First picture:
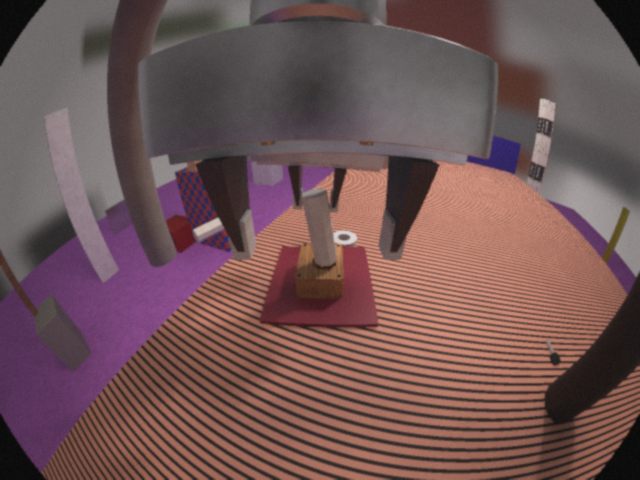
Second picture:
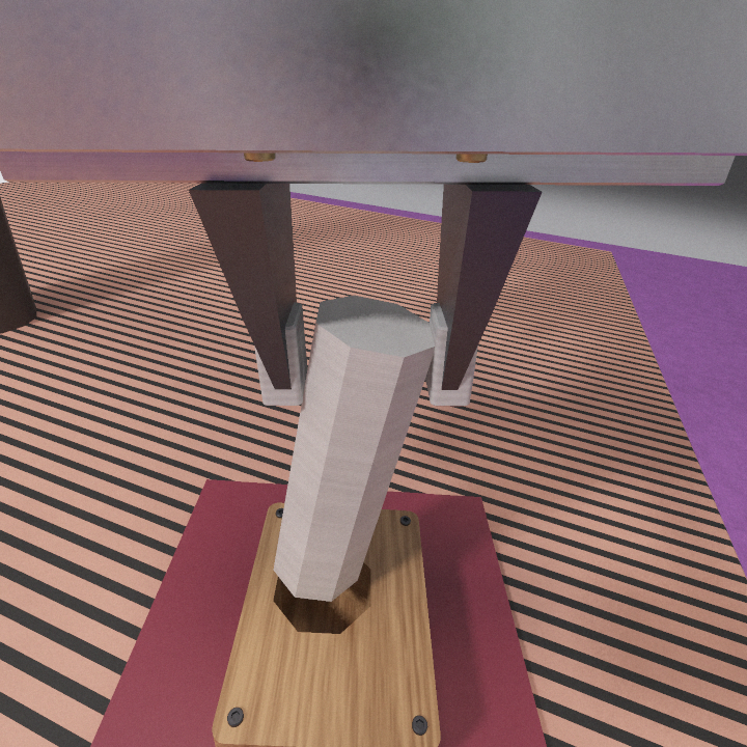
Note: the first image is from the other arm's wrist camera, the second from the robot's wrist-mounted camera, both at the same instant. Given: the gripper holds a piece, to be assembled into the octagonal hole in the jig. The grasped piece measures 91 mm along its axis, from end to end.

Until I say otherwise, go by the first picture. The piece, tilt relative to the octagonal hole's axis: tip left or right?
Right
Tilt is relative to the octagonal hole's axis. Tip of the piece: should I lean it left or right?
Left.
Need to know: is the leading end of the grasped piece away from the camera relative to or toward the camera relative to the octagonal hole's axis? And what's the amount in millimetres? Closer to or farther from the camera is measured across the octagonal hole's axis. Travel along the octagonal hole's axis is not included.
Toward, 4.0 mm
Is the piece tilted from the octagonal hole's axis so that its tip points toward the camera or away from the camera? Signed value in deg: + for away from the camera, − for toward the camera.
-0.3
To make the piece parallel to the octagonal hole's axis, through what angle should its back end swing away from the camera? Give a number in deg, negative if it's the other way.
-0.3
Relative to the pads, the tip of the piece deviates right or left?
Right
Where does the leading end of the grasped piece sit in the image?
[326, 259]
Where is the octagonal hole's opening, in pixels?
[324, 261]
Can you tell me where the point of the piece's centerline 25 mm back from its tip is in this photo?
[323, 243]
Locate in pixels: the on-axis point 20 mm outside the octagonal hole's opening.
[323, 249]
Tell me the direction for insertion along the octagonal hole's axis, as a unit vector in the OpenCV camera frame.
[0.02, 0.84, 0.54]
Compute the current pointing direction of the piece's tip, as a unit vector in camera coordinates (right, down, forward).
[0.15, 0.84, 0.53]
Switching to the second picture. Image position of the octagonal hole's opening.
[324, 584]
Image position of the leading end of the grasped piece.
[317, 559]
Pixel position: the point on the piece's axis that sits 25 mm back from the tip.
[329, 510]
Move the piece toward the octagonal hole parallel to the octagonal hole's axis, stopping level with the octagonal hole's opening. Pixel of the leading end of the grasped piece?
[317, 573]
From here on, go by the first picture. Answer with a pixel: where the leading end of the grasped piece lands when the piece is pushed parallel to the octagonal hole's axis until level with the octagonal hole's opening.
[326, 263]
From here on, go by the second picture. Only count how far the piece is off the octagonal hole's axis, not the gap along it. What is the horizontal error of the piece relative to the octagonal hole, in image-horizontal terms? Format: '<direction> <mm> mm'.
left 2.5 mm
